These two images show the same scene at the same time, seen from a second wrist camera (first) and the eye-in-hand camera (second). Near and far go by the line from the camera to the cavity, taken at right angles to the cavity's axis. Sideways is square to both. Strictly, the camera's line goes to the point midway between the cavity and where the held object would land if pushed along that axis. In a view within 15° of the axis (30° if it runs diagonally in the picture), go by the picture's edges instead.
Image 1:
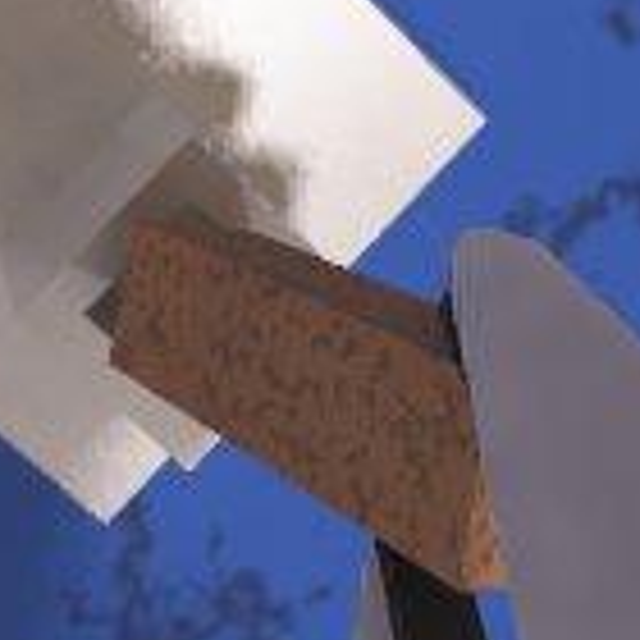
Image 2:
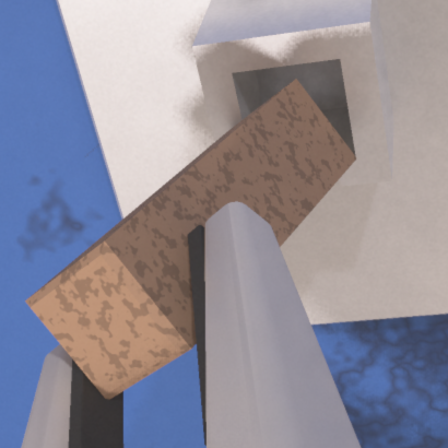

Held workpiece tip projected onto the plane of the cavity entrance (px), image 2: (295, 133)

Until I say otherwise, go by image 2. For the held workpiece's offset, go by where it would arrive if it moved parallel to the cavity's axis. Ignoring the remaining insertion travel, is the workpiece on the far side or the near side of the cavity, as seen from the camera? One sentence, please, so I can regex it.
It is on the far side.
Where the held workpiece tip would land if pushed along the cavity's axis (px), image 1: (173, 284)
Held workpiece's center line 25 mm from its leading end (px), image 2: (230, 203)

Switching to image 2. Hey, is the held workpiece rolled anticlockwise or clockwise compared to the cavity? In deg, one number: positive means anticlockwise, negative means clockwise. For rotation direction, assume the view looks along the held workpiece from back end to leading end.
32
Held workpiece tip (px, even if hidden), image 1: (179, 293)
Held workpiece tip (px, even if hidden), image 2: (293, 142)
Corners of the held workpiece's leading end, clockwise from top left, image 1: (135, 226), (241, 236), (220, 358), (113, 352)
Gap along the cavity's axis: 3 mm
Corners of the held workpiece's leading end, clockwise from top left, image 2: (238, 130), (297, 84), (351, 154), (289, 196)

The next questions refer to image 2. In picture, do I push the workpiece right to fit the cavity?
No

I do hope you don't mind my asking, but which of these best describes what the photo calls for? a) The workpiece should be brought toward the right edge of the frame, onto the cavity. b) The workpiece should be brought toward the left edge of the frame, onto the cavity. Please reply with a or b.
b
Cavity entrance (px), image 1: (190, 306)
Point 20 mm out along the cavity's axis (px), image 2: (282, 176)
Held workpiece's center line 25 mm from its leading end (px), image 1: (300, 356)
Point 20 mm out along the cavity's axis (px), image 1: (232, 377)
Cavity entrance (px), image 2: (294, 115)

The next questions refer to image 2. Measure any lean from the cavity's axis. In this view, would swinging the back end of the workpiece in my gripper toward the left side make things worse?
Yes

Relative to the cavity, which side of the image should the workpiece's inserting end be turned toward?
Left

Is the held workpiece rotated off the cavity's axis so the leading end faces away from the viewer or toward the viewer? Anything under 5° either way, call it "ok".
ok

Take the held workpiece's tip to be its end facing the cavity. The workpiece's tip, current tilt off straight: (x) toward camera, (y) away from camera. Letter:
y
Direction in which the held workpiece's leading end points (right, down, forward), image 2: [0.39, -0.45, 0.81]

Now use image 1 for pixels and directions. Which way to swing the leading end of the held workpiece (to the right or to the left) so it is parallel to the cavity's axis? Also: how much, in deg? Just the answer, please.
17° right

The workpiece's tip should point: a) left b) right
b

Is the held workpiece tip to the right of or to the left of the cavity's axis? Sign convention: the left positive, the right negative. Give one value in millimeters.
0
